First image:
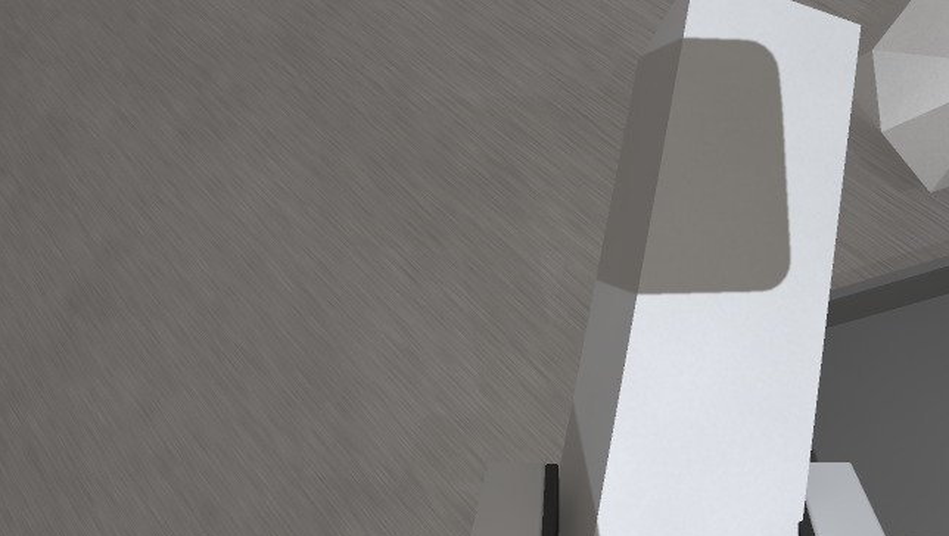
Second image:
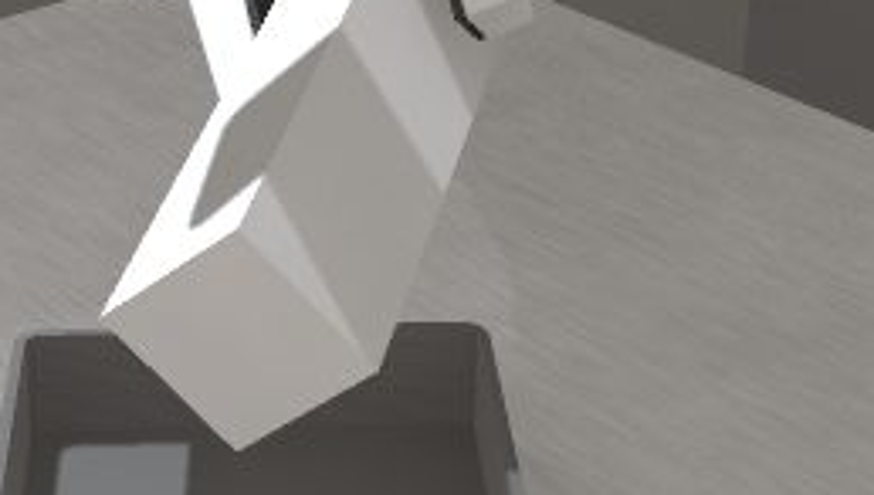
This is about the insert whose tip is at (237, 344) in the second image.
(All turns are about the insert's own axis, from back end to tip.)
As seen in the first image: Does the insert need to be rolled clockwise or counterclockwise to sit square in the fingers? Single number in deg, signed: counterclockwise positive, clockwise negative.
15
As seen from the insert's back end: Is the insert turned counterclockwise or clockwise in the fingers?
clockwise
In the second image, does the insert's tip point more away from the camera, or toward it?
toward
